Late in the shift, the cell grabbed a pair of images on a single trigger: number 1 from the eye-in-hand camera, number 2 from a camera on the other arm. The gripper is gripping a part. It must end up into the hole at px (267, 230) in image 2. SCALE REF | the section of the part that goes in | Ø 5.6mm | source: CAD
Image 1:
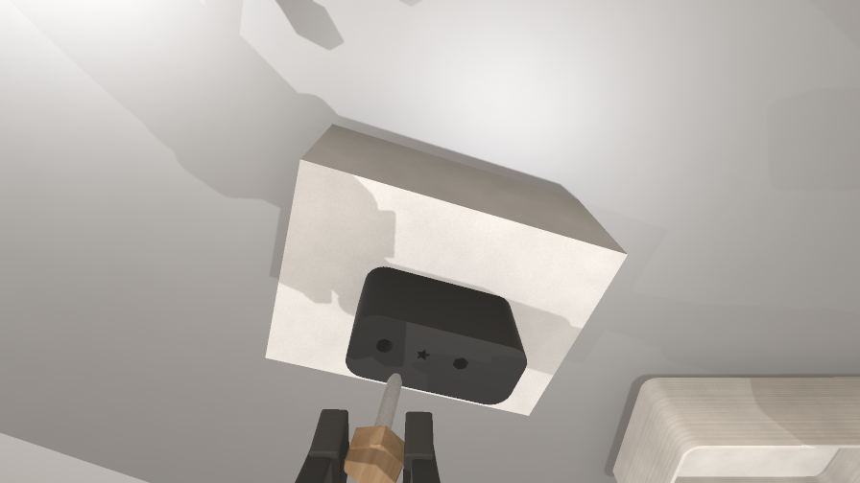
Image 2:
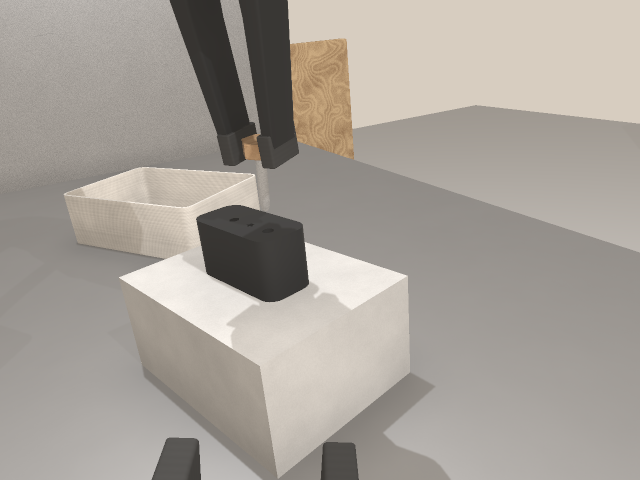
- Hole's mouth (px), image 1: (384, 345)
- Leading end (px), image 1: (396, 376)
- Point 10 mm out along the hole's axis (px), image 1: (382, 364)
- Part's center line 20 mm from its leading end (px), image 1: (385, 415)
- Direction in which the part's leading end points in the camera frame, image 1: [0.11, -0.37, 0.92]
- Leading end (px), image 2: (265, 209)
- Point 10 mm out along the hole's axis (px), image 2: (265, 213)
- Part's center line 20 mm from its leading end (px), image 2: (262, 176)
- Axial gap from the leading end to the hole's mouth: 0.92 cm
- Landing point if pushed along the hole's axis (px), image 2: (267, 225)
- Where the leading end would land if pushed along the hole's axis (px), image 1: (397, 359)

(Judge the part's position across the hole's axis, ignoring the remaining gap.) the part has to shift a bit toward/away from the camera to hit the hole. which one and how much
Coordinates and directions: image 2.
toward, 8.7 mm

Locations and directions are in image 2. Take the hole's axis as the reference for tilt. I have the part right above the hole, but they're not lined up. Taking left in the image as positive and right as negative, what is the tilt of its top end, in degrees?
-2°

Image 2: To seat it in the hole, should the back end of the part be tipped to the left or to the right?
left

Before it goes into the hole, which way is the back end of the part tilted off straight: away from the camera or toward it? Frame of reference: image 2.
The back end is tilted 9° toward the camera.

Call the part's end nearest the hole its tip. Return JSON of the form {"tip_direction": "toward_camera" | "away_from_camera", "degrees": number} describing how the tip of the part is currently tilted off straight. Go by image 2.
{"tip_direction": "away_from_camera", "degrees": 9}

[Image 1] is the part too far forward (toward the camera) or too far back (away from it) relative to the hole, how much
too far back, 6.6 mm

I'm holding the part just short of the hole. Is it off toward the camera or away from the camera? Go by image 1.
It's off away from the camera.
